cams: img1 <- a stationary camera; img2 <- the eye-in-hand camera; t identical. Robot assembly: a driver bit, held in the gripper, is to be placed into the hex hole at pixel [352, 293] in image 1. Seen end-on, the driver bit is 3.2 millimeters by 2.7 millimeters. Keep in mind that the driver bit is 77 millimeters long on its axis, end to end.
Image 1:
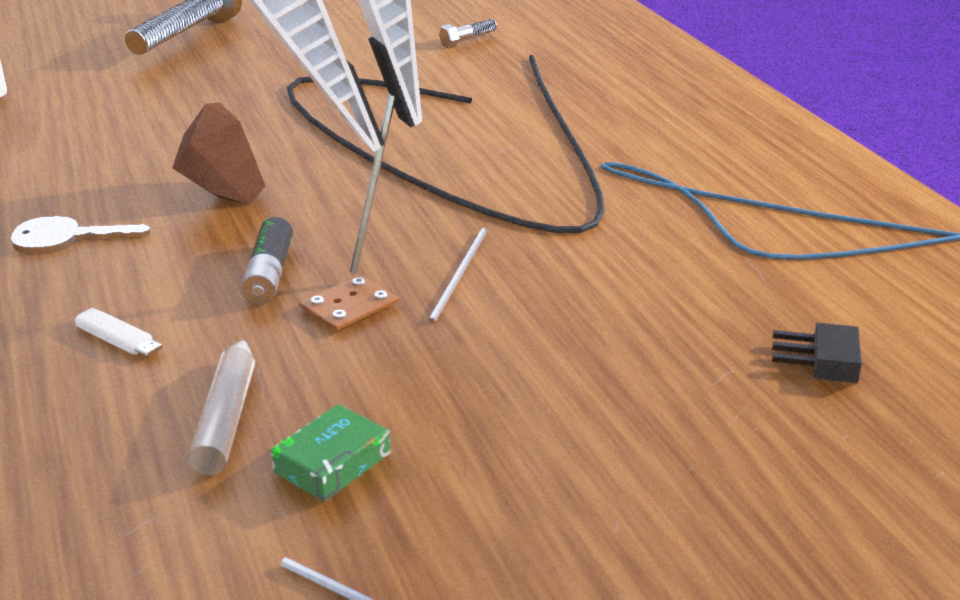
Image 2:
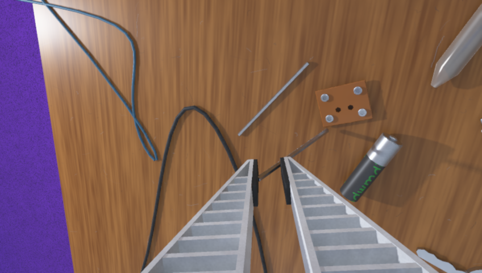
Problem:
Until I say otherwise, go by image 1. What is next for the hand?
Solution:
Swing the driver bit's tail end 16.0° to the left and 12.8° toward the viewer, pivoting on its tip. Turn it 10.5° anticlockwise, as seen from its tail end. Move the driver bit 1 mm to the left and 16 mm toward the viewer. Then slide it straight in.
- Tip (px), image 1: [353, 272]
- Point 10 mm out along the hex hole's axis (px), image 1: [351, 272]
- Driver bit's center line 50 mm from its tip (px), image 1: [378, 158]
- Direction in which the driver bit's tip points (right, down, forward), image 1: [-0.24, 0.93, 0.29]
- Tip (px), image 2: [327, 130]
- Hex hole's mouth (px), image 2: [338, 109]
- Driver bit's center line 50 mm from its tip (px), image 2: [286, 159]
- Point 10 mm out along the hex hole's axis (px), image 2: [336, 113]
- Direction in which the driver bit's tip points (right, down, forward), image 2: [0.66, -0.35, 0.66]
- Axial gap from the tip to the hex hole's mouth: 1 mm
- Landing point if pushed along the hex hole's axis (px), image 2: [327, 130]
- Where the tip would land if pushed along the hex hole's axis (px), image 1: [353, 273]
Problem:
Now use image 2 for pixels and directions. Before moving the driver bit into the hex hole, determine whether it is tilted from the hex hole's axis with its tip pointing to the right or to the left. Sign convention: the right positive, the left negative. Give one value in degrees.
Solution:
15.7
